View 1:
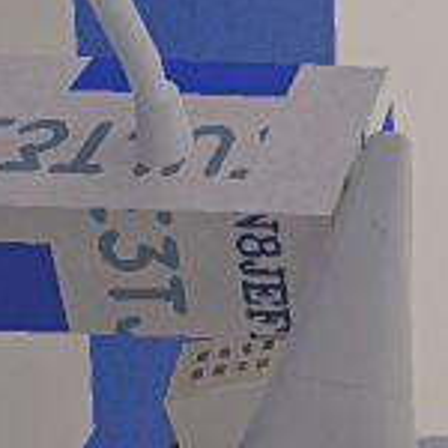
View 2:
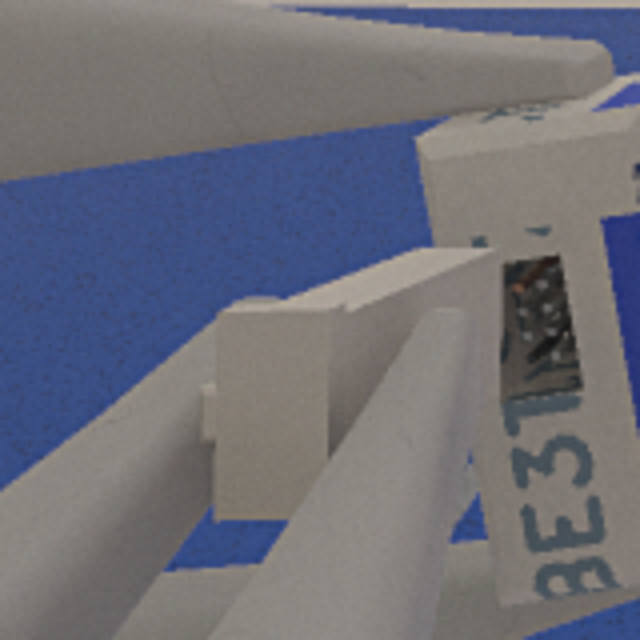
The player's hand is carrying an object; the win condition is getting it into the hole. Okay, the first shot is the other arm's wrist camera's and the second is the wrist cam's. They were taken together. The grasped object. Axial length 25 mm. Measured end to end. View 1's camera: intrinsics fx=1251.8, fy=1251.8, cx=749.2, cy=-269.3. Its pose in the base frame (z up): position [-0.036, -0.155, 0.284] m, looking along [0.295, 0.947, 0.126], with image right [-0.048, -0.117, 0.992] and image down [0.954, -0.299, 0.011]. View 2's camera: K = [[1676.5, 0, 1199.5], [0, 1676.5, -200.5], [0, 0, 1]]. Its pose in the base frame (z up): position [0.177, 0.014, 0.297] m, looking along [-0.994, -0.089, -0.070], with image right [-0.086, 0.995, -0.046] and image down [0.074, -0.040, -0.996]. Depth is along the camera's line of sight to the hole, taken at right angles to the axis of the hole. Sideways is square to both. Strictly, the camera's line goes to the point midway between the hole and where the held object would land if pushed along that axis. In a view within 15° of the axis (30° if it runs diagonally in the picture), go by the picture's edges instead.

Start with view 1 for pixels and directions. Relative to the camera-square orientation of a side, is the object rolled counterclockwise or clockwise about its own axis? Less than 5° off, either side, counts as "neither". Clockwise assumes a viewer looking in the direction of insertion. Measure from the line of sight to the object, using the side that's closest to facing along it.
counterclockwise
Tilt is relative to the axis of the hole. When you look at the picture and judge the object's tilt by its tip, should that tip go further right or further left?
The tip should go further right.
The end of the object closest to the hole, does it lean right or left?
It leans left.
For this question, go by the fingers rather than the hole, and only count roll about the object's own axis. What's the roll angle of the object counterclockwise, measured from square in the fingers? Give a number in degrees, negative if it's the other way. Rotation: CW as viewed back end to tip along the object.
5
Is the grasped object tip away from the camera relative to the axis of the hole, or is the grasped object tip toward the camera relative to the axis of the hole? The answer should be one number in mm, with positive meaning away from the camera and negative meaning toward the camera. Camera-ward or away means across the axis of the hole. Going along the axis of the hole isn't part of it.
-3
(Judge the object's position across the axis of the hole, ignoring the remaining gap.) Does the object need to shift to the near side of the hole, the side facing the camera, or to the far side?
far
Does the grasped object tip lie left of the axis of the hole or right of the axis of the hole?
right
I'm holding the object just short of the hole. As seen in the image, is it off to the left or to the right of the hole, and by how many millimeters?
To the right, 3 mm
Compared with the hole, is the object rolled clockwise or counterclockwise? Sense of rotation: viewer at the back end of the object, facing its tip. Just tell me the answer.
clockwise
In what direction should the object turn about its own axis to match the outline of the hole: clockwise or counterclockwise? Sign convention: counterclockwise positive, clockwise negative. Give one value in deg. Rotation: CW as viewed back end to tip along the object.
7
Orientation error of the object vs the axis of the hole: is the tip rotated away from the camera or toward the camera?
away
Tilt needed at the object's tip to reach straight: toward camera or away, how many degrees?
Toward, 5°
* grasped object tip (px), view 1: (232, 359)
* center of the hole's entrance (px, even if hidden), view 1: (188, 283)
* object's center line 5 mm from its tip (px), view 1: (245, 397)
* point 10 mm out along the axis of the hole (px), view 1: (201, 361)
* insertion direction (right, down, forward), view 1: [0.05, -0.92, -0.39]
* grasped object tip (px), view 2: (460, 320)
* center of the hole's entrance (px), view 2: (530, 329)
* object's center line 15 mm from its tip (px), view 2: (358, 371)
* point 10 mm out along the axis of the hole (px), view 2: (479, 379)
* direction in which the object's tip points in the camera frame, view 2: [0.02, 0.08, 1.00]
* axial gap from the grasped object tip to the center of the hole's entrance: 8 mm
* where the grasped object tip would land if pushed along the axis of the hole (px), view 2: (500, 285)
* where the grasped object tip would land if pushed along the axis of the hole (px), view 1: (223, 300)
